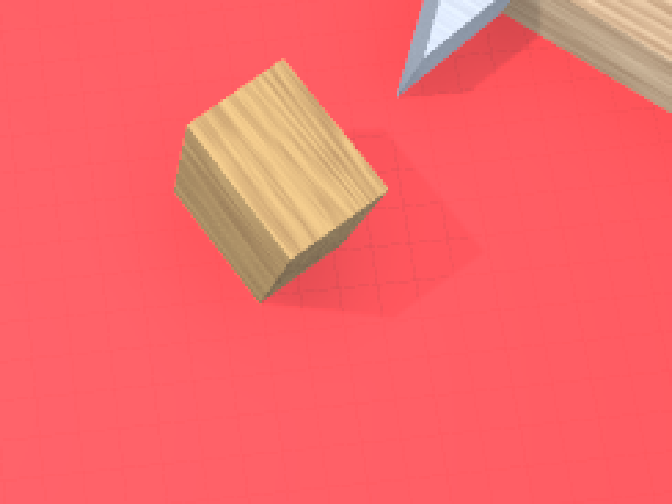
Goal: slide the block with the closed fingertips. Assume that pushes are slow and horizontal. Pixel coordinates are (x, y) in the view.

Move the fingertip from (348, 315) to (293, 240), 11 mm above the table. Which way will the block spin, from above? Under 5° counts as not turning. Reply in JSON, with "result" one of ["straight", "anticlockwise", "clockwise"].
{"result": "straight"}
